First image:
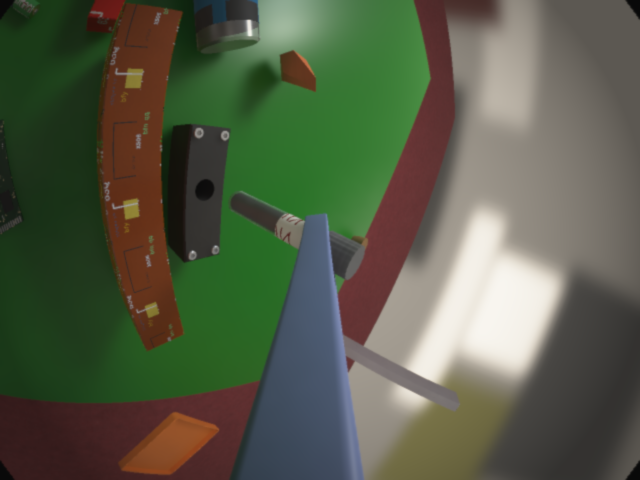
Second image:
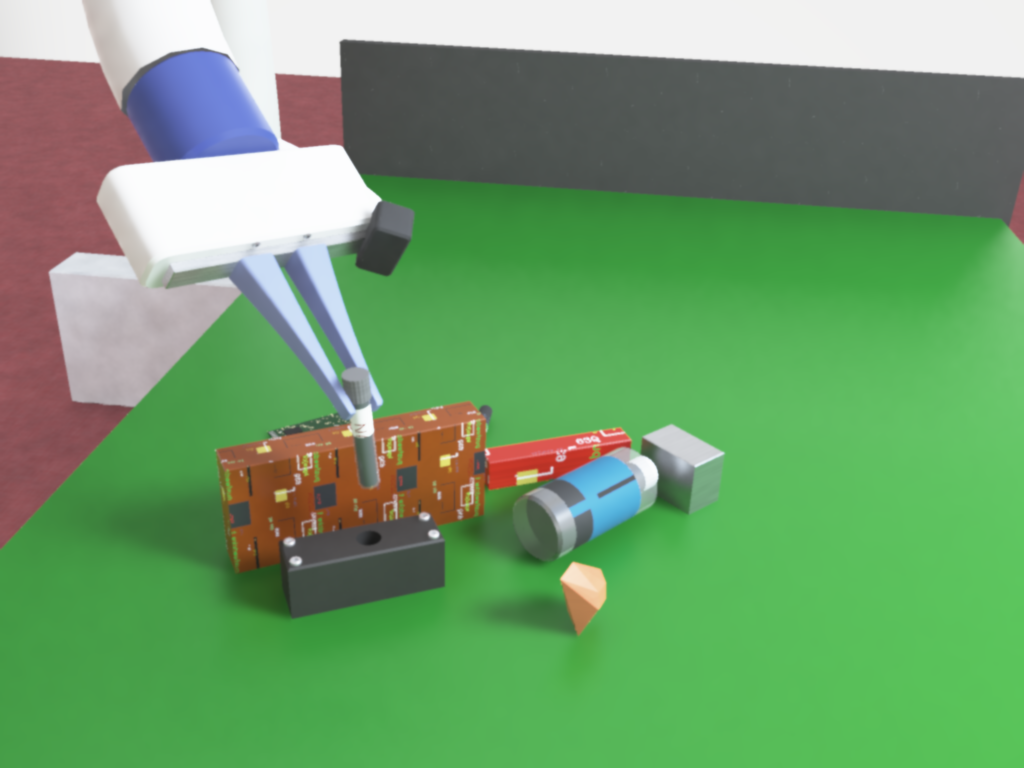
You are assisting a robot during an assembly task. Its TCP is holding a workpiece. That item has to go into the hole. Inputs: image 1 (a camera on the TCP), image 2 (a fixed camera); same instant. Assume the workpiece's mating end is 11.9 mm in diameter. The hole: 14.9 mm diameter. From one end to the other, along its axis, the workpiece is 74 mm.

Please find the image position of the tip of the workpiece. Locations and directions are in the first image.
(236, 200)
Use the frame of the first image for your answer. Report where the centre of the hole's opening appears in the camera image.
(204, 190)
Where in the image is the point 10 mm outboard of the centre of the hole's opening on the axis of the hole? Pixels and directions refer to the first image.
(211, 193)
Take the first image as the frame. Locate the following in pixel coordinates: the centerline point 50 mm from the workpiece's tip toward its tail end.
(307, 238)
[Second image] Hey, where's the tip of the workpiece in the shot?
(369, 483)
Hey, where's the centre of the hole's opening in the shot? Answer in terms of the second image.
(368, 538)
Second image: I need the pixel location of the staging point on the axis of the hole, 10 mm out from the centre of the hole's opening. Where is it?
(368, 524)
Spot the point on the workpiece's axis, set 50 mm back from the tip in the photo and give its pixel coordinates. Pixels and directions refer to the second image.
(359, 410)
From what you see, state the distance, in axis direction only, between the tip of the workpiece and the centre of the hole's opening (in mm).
37.9 mm
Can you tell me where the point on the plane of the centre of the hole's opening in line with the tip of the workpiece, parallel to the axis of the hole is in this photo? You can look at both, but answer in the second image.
(371, 537)
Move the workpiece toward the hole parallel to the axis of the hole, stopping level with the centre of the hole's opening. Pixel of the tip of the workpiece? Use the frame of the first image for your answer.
(205, 188)
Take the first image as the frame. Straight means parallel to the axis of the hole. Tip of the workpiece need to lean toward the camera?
No
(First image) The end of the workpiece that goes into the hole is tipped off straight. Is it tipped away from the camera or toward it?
toward
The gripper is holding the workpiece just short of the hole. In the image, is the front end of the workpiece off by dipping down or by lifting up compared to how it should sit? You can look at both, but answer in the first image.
up
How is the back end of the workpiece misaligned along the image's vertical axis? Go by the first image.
Tilted down
